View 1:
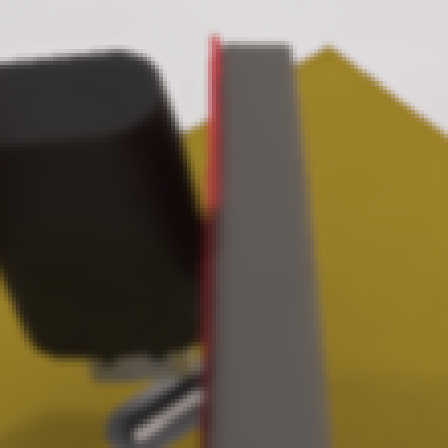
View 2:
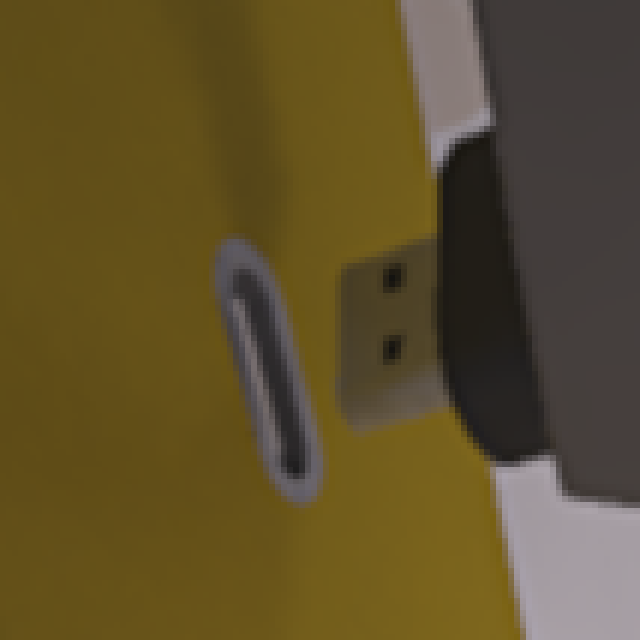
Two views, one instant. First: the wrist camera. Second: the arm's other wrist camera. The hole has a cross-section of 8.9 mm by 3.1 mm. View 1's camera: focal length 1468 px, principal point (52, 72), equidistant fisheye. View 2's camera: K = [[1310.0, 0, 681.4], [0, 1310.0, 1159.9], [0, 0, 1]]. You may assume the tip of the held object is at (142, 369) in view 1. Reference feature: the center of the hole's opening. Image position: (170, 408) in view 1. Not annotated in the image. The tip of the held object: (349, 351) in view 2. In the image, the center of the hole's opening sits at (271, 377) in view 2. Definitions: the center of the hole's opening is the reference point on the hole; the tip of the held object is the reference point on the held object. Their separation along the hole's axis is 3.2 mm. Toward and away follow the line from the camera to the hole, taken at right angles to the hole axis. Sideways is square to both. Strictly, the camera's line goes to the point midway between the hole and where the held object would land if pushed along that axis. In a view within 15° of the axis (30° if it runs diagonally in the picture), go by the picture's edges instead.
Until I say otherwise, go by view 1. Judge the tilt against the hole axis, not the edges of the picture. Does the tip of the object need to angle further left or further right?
Further left
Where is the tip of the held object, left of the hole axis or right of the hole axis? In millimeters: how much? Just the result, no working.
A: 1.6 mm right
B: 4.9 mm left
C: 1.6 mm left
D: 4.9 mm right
C
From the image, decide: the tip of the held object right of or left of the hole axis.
left
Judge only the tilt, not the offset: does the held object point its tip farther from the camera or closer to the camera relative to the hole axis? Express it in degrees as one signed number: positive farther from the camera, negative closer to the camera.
1.3
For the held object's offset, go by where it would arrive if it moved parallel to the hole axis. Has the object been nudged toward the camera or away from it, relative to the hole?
Away from it
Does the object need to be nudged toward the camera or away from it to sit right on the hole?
Toward it
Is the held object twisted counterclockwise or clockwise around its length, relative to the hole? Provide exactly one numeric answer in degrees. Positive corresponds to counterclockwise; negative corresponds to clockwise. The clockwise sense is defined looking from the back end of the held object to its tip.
-38.9
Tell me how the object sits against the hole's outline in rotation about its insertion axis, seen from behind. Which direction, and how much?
Clockwise, 38.9 degrees
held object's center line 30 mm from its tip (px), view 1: (50, 105)
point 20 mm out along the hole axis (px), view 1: (146, 244)
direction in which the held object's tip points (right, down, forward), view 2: [-0.93, 0.06, 0.36]
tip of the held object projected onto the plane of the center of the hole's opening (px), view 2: (294, 361)
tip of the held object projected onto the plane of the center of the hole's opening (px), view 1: (146, 392)
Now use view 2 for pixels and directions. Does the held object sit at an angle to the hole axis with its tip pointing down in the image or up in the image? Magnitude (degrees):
down, 5.4°
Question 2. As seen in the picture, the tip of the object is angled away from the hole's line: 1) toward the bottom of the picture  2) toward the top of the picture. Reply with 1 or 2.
1
